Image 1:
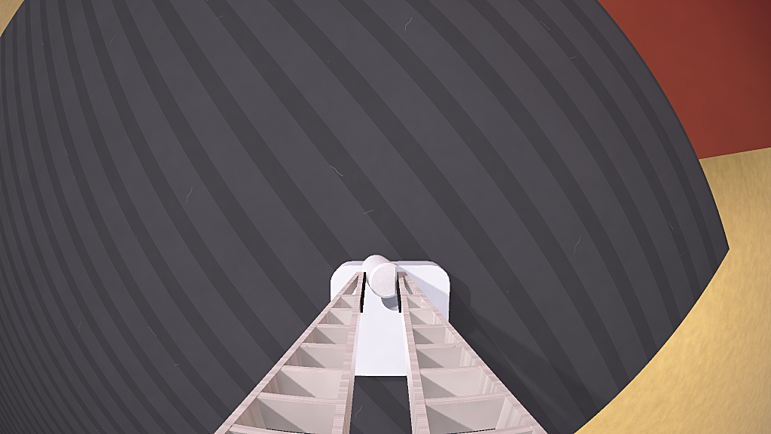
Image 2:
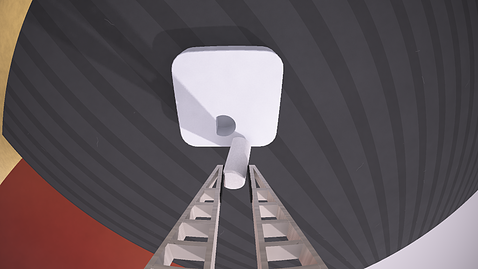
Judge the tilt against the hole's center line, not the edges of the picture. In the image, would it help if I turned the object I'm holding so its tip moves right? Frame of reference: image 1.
Yes
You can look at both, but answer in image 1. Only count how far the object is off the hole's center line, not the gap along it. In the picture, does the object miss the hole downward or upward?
It misses upward in the picture.
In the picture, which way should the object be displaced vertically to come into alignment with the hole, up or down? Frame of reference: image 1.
Down
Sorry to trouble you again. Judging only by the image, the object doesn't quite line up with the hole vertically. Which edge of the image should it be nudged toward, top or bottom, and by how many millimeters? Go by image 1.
Bottom, 15.7 mm
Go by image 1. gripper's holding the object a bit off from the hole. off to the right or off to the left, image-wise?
to the left
